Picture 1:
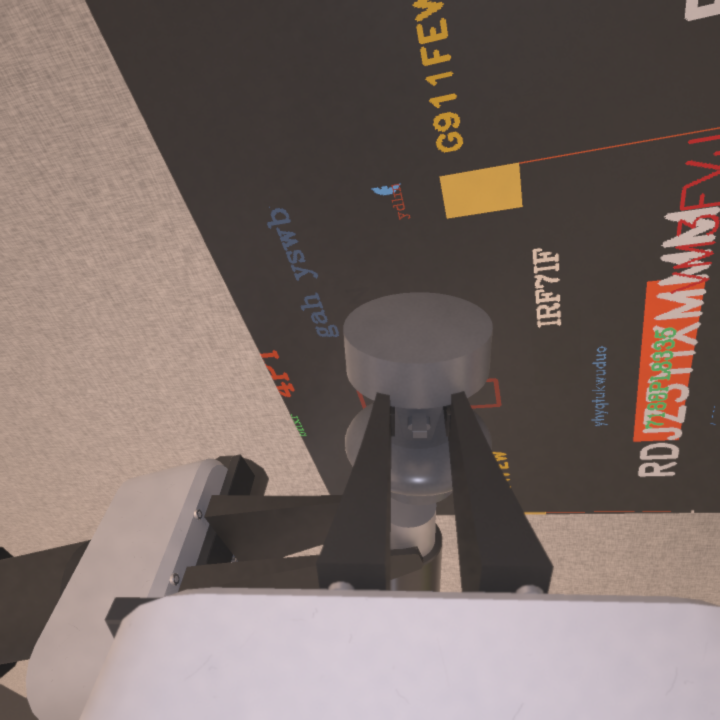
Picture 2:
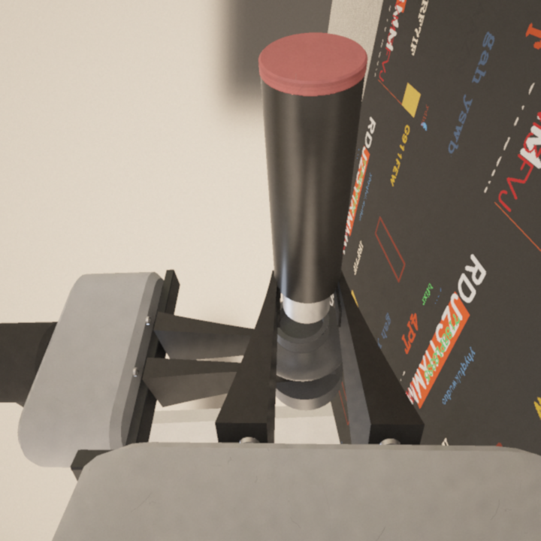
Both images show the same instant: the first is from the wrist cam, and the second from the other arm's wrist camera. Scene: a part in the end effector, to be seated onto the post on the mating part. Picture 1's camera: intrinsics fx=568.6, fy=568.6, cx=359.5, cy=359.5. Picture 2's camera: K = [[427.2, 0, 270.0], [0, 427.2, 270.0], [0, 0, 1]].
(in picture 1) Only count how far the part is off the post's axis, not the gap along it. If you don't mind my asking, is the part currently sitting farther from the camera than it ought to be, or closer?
closer
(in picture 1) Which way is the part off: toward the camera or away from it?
Toward the camera, 2.6 mm.
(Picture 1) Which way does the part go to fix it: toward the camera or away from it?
Away from the camera, 2.6 mm.
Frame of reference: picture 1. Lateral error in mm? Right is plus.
3.8 mm
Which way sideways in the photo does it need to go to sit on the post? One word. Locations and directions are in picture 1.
left
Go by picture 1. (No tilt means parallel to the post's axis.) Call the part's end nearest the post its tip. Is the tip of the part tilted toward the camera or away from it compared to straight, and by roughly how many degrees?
Toward the camera, 3°
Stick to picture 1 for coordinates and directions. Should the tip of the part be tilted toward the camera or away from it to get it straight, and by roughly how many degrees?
Away from the camera, 3°
